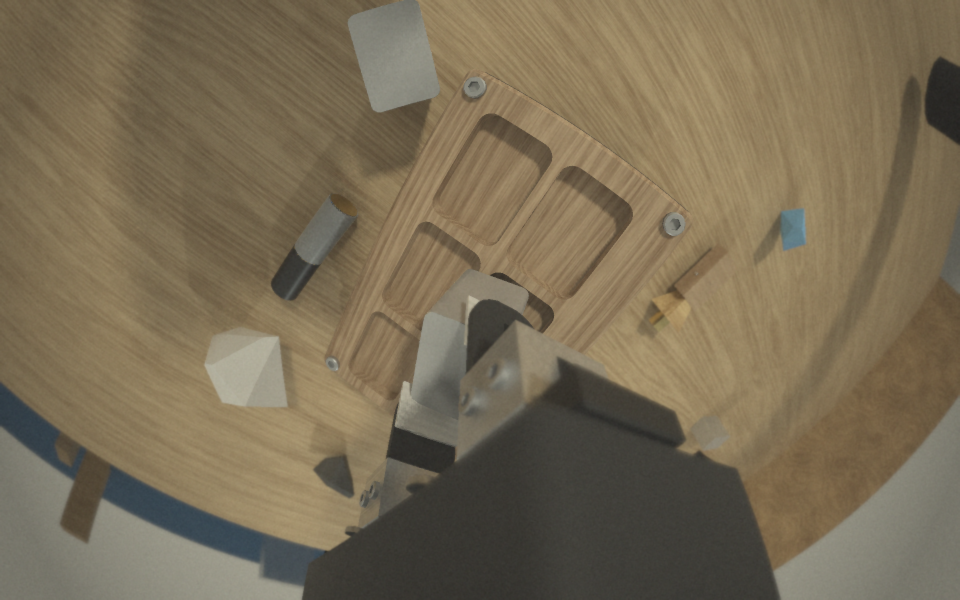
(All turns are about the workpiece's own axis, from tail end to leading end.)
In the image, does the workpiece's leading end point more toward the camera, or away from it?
away

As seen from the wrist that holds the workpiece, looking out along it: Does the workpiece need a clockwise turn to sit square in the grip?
yes

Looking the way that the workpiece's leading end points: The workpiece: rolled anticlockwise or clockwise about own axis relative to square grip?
anticlockwise
